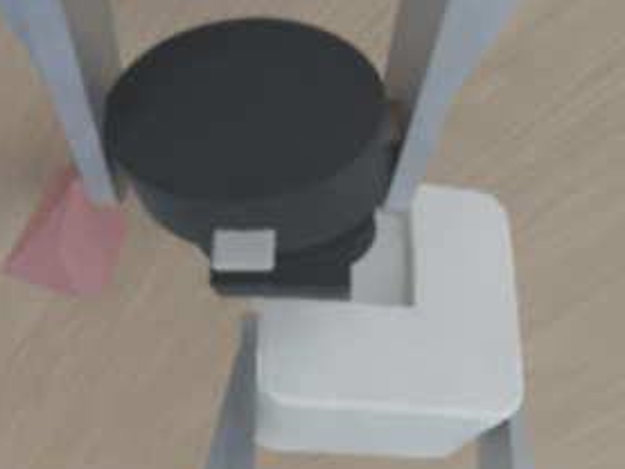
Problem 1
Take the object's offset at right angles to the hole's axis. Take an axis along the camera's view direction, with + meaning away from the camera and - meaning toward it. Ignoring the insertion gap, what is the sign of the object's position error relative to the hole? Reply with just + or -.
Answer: -

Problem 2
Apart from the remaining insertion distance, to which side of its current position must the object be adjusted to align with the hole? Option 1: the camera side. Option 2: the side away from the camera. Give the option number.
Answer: 2

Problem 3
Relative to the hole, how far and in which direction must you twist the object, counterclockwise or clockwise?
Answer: Twist it 2° counterclockwise.

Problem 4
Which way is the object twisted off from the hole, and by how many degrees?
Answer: Clockwise, 2°

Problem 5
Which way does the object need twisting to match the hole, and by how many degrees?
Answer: Counterclockwise, 2°

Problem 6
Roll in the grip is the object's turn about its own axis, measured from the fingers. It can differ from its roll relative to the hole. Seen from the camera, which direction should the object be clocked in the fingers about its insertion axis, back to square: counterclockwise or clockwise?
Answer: counterclockwise

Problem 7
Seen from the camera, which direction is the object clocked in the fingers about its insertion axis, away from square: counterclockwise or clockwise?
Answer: clockwise

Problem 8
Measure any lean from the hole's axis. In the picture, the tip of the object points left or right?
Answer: right

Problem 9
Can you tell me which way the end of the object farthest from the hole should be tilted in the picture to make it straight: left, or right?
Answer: Right

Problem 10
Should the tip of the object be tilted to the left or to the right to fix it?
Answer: The tip should be tilted to the left.

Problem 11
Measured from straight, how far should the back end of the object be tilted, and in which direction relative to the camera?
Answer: 11°, away from the camera

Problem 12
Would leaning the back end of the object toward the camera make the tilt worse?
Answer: Yes

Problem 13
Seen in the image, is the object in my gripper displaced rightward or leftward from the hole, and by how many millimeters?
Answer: Leftward, 10.9 mm

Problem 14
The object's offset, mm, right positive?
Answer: -10.9 mm
